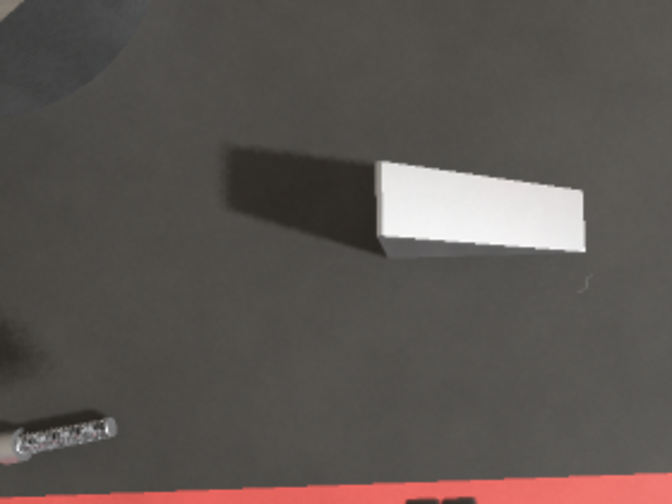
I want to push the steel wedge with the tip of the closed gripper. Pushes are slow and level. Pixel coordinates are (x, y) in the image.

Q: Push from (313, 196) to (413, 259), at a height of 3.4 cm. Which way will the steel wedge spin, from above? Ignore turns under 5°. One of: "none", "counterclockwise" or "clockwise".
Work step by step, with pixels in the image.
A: In the image, it goes mostly right.
The center of mass is at (457, 217). Projected to the push's height, it's at (459, 205).
The push's line passes below the center of mass.
Pushing right, below the center of mass, turns it counterclockwise.
Answer: counterclockwise
